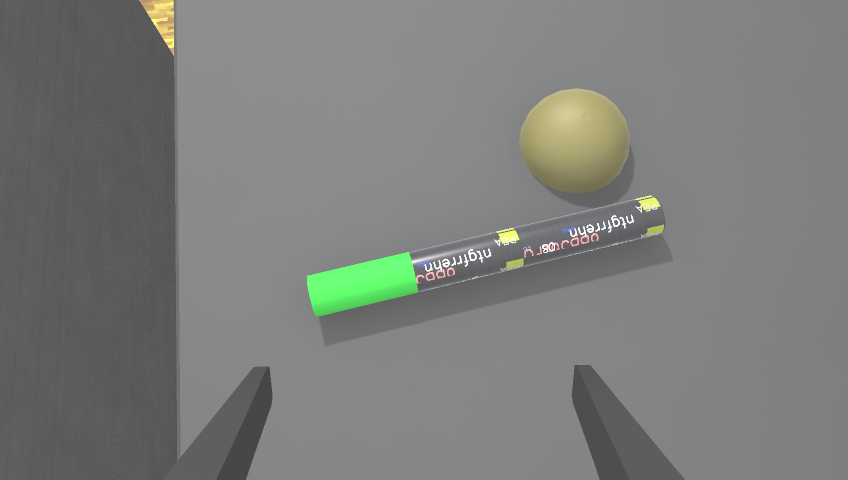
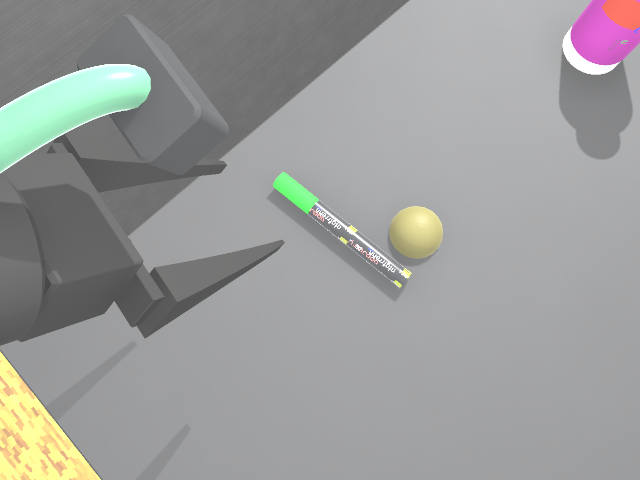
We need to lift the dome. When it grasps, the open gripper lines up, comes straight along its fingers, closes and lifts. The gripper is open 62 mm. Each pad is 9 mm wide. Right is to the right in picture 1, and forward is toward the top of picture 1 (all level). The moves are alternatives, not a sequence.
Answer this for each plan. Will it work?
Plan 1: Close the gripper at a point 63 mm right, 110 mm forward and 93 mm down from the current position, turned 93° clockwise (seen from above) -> No
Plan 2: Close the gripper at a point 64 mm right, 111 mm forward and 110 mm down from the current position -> Yes
